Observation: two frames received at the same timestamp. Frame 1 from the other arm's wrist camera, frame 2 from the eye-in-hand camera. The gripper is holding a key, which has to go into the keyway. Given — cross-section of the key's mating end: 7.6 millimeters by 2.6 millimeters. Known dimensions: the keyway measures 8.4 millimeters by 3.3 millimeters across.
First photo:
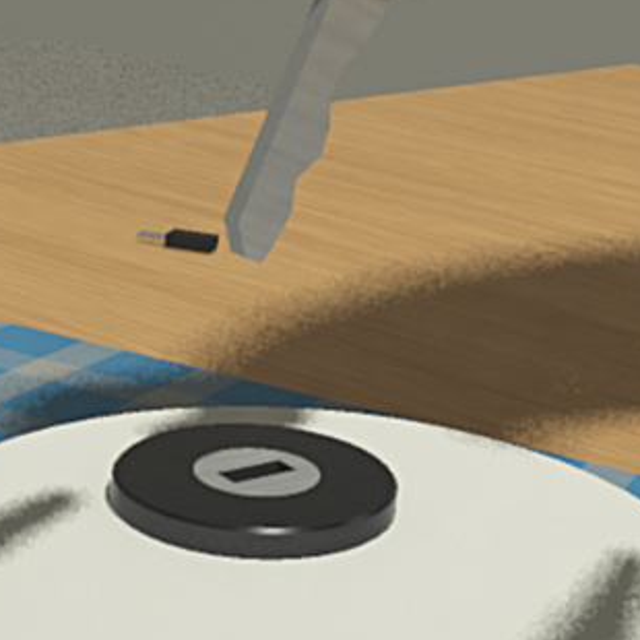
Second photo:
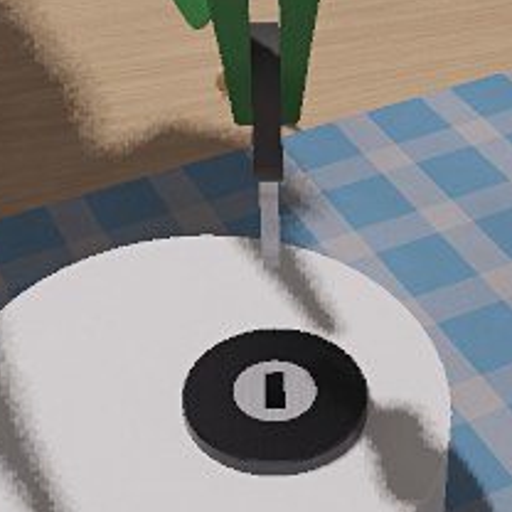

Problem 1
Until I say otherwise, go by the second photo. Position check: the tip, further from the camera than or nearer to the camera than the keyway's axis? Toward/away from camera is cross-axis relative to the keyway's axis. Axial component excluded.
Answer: Further
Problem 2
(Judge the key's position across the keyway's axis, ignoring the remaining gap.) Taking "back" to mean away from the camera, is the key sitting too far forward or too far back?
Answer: too far back
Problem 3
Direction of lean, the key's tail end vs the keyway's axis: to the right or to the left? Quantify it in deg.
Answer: 0°
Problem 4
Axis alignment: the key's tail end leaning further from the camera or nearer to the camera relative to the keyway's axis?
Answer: Nearer
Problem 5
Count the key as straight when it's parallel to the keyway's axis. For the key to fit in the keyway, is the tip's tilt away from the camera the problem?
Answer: Yes
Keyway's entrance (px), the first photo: (257, 471)
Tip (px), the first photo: (245, 257)
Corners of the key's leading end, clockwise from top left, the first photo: (230, 251), (246, 257), (261, 263), (245, 257)
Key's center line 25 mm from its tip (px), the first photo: (335, 40)
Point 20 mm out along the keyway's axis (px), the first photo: (276, 291)
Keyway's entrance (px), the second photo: (274, 390)
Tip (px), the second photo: (270, 260)
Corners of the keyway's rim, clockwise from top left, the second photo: (264, 372), (284, 372), (285, 409), (264, 409)
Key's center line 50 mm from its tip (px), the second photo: (265, 67)
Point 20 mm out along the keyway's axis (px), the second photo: (271, 298)
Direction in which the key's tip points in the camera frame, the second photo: [0.03, 0.56, 0.82]
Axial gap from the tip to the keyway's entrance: 24.1 mm
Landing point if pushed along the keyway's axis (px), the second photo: (274, 371)
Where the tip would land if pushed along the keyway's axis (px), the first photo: (223, 479)
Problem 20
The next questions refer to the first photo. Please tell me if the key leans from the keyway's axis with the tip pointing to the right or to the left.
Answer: Left
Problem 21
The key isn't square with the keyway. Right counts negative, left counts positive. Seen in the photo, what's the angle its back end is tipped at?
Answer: -17°
